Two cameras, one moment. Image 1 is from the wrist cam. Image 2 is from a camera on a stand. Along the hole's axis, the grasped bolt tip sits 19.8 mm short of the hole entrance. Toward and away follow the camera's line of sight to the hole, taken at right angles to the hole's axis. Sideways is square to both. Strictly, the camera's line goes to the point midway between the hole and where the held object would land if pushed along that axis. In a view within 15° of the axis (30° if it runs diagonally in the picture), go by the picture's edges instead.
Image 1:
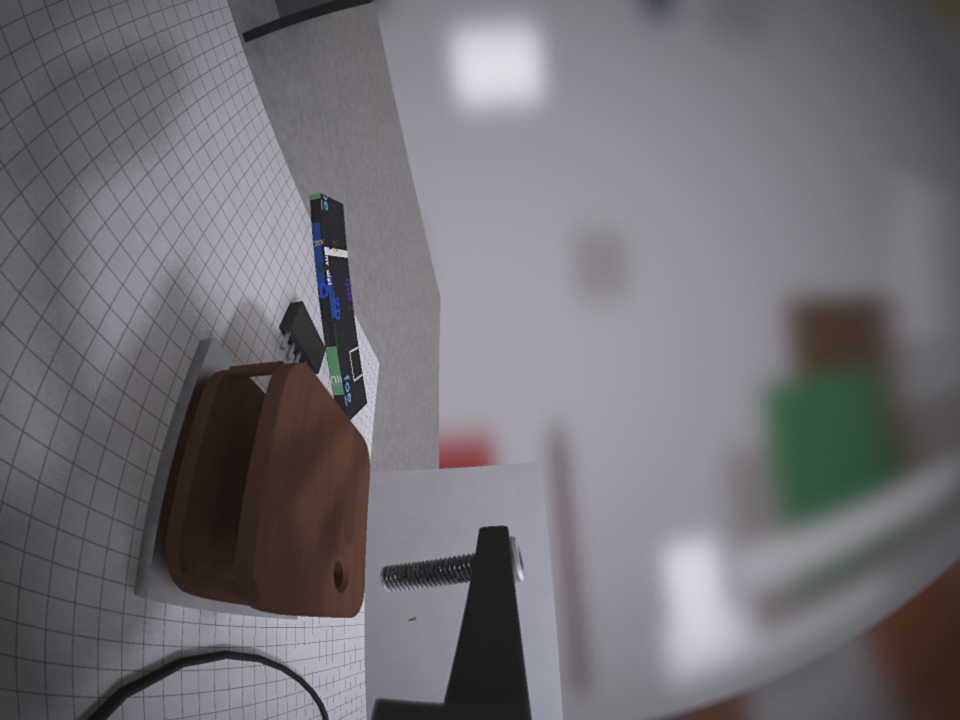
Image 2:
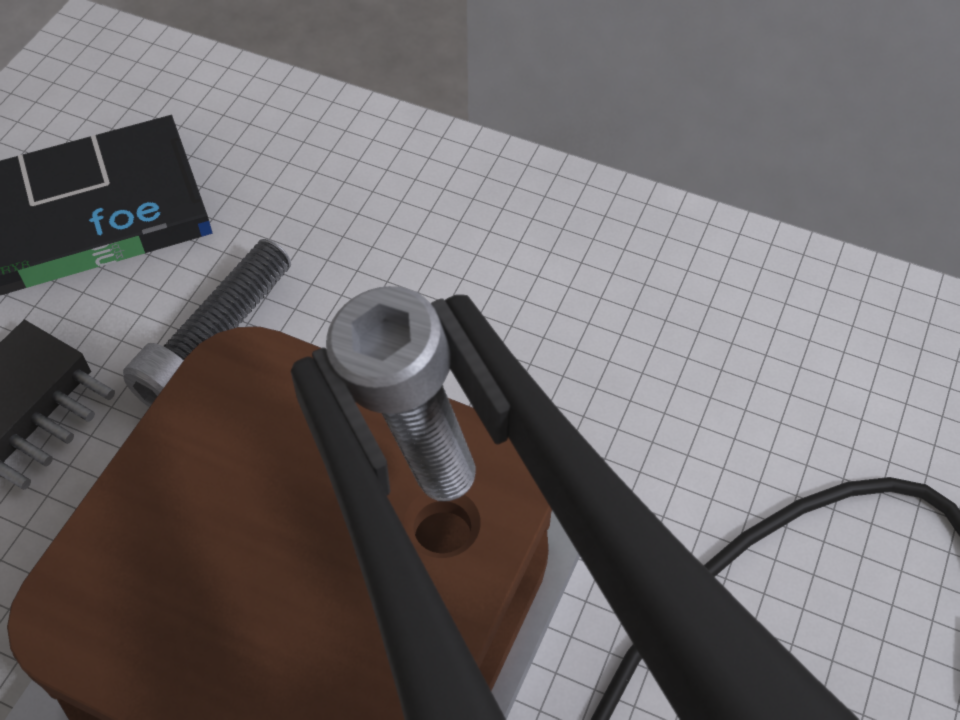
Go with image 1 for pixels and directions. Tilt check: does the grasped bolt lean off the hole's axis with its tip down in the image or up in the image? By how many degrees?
down, 7 degrees
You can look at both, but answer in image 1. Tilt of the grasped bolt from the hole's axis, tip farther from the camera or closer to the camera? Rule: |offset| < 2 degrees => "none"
farther
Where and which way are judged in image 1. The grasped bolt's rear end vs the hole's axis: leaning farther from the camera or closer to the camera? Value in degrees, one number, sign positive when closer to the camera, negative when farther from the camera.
7
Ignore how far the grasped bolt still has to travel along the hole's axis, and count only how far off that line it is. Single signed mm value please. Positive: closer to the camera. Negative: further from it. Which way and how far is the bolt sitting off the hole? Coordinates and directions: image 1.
-1.2
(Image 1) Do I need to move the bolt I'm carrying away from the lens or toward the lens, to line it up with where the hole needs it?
I need to move it toward the lens.
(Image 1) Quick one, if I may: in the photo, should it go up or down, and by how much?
Up, 1.1 mm
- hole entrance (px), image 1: [341, 574]
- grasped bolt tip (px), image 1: [386, 579]
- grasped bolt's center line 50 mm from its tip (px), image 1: [504, 561]
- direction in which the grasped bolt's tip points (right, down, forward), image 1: [-0.96, 0.26, 0.09]
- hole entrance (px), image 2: [442, 522]
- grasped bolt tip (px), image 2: [447, 474]
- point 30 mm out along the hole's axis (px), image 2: [438, 452]
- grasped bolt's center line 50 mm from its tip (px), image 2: [389, 351]
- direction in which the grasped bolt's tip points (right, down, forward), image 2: [0.16, 0.48, 0.86]
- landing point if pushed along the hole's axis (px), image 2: [449, 519]
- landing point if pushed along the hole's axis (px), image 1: [342, 576]
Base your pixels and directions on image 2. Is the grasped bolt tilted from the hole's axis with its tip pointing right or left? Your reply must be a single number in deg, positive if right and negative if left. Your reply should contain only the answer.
10
